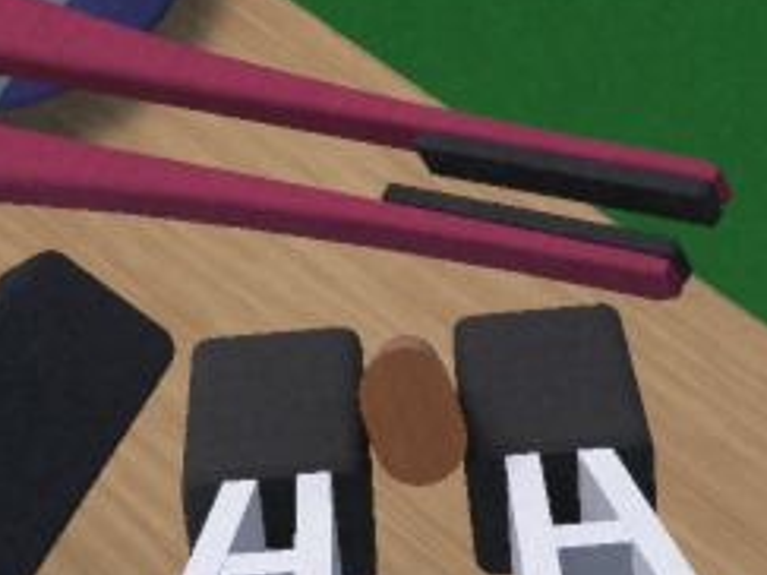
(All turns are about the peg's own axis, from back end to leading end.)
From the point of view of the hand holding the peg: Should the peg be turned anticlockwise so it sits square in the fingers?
No
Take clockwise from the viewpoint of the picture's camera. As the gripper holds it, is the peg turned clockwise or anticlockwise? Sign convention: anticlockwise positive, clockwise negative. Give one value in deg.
12
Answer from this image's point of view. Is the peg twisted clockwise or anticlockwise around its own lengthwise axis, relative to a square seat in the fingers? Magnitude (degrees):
Anticlockwise, 12°
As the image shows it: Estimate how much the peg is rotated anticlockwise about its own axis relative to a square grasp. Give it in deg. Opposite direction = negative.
12
